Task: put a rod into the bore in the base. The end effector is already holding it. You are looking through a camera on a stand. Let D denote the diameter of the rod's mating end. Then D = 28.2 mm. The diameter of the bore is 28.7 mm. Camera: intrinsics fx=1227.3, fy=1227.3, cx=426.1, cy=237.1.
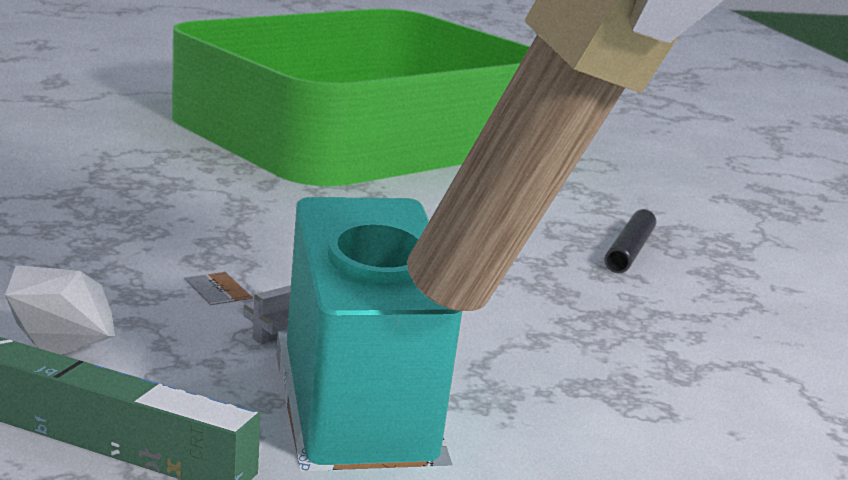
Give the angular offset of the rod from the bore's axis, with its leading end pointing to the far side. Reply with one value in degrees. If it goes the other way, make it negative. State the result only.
6
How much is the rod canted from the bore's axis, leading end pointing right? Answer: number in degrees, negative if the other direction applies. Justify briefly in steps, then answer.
Leading end at x=445, y=283
50 mm back along its center line: x=521, y=159
If it were straight, that would be at x=466, y=136
The difference has a component of 56.4 px right
At about 3.45 px/mm, that's 56.4 / 3.45 = 16.3 mm
Its back end leans asin(16.3 / 50) = 19° that way, so its leading end points left
Answer: -19
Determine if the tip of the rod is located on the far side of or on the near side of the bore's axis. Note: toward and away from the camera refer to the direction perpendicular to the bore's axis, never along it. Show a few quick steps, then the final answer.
Leading end at x=445, y=283, bore at x=380, y=245
Gap along the axis ≈ 6.4 mm
Pushed straight in, it lands at x=443, y=300
Its miss has a component of 46.6 px to the near side
Scale that way ≈ 1.57 px/mm
Offset = 46.6 / 1.57 = 29.7 mm
Answer: Near side
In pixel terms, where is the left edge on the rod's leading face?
x=410, y=268
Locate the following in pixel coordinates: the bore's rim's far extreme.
x=383, y=225
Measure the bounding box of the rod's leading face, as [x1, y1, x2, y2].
[410, 256, 480, 310]
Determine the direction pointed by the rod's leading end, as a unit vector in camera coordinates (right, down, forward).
[-0.43, 0.73, 0.53]
